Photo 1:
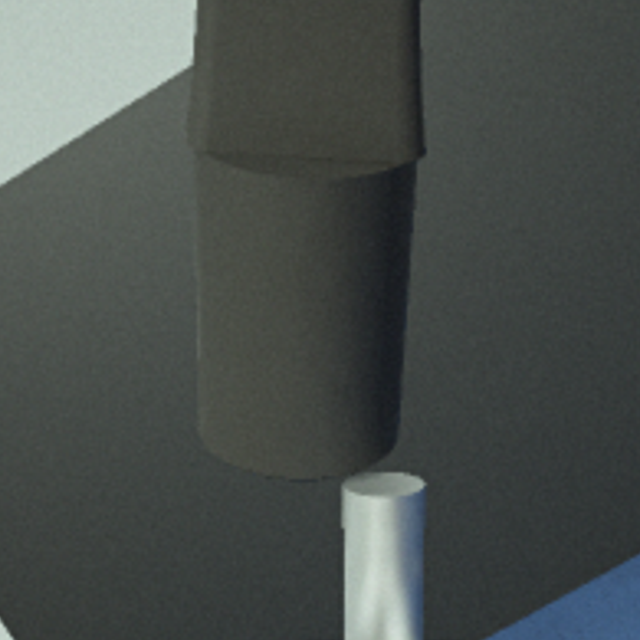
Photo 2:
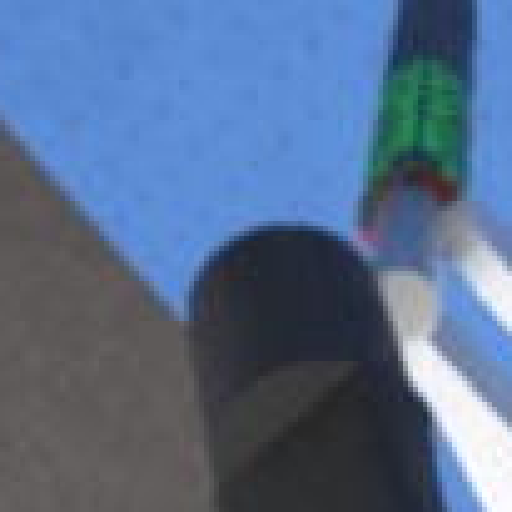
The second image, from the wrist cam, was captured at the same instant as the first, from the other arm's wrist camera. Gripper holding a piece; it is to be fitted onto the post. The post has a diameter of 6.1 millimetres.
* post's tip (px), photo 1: (383, 484)
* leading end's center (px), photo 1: (299, 430)
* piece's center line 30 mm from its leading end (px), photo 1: (309, 33)
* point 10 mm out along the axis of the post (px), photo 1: (383, 352)
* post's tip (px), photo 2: (401, 308)
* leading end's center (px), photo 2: (285, 314)
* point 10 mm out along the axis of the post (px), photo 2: (396, 351)
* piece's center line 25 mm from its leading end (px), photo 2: (326, 475)
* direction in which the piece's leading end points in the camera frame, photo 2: [-0.18, -0.58, 0.80]
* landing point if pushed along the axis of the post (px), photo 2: (287, 304)
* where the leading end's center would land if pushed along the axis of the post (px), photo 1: (300, 460)
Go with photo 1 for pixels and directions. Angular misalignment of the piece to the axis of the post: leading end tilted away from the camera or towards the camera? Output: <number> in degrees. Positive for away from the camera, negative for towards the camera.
13
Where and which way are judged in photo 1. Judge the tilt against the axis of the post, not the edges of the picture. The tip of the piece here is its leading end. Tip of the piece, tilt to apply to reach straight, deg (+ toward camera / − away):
13°
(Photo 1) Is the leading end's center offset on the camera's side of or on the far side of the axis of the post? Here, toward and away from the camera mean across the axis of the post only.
far side
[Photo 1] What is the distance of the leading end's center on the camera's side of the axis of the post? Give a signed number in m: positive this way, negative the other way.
-0.0062
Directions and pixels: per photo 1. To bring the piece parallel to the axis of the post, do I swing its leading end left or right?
right
